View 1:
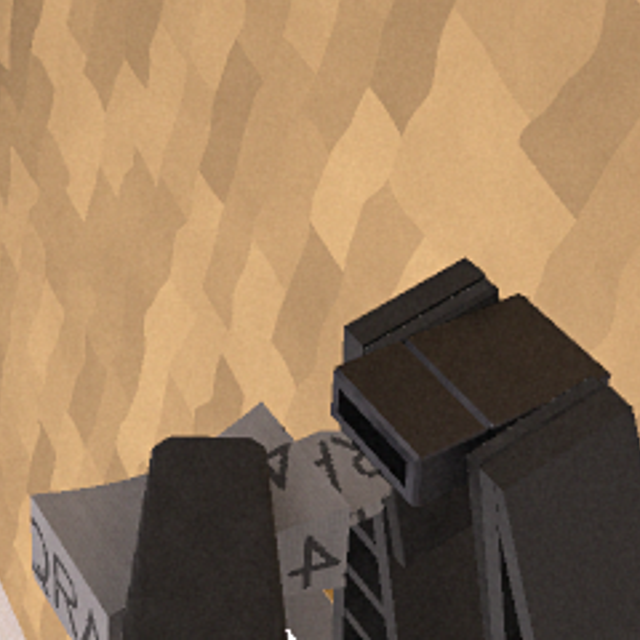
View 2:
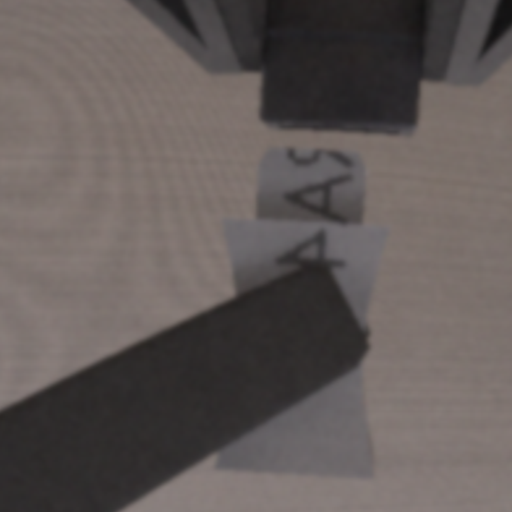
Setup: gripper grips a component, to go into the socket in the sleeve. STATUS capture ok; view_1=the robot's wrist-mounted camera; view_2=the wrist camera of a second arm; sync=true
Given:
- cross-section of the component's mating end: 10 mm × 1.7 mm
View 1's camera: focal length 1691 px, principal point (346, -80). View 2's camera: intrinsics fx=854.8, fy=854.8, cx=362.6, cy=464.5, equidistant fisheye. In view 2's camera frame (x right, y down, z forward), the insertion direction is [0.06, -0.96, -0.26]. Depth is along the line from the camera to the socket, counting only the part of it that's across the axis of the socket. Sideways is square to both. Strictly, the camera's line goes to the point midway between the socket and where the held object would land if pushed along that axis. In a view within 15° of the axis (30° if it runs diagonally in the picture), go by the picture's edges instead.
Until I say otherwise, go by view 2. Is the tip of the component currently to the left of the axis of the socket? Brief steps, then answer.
Tip at (313, 149), socket at (338, 129)
Gap along the axis ≈ 2.2 mm
Pushed straight in, it lands at (315, 127)
Its miss has a component of 23.8 px to the left
Scale that way ≈ 10.7 px/mm
Offset = 23.8 / 10.7 = 2.2 mm
Final answer: yes
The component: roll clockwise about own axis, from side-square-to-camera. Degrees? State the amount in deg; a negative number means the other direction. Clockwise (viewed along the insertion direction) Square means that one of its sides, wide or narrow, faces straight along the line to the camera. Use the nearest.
-4
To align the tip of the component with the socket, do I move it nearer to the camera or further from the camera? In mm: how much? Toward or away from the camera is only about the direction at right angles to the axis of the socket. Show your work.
View 2: tip at (313, 149), socket at (338, 129)
View 1: tip at (365, 464), socket at (371, 437)
Let g be the gap along the axis, d the offset away from view 2's camera, and s the offset to the right in view 2
s ≈ -2.2 mm
In view 2 it looks 2.1 mm out along the axis: 0.99 g + 0.12 d = 2.1
In view 1 it looks 2.0 mm across the axis (down is positive): -0.6 d - 0.8 s = 2.0
Solving: g = 2.2 mm, d = -0.4 mm
Final answer: further, 0.4 mm
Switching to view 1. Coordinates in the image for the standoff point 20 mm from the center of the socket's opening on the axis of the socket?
(184, 517)
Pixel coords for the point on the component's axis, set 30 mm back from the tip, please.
(69, 594)
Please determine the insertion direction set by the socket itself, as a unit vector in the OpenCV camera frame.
[0.83, -0.20, 0.52]
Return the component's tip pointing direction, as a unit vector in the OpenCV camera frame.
[0.83, -0.20, 0.52]
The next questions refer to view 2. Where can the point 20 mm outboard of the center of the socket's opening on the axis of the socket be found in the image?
(326, 337)
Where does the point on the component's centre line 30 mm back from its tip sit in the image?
(297, 460)
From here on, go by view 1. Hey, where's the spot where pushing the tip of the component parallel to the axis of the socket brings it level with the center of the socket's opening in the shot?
(384, 455)
